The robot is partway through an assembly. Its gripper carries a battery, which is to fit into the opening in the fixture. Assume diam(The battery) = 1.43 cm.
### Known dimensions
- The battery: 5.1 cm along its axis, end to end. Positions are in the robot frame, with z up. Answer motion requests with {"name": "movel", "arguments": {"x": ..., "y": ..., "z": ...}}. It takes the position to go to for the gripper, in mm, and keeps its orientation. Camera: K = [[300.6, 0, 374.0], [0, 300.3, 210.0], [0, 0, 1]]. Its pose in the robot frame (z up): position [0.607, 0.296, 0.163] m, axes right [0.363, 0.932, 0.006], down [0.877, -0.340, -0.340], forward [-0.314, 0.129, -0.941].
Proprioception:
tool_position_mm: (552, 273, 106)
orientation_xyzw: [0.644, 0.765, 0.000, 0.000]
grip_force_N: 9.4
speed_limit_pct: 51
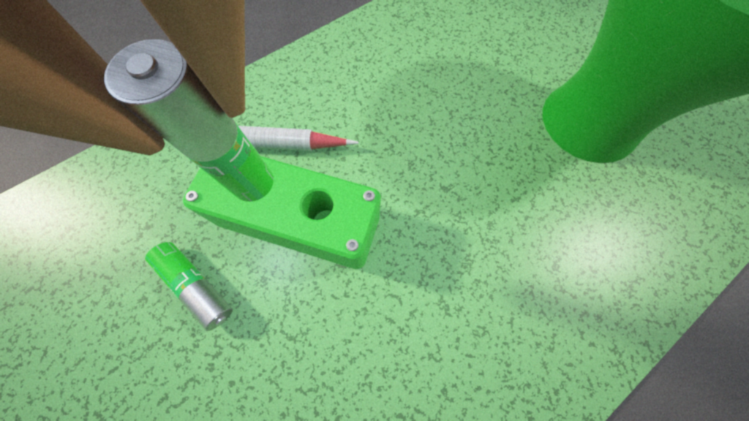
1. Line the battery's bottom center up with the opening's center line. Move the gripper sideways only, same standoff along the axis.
{"name": "movel", "arguments": {"x": 550, "y": 289, "z": 106}}
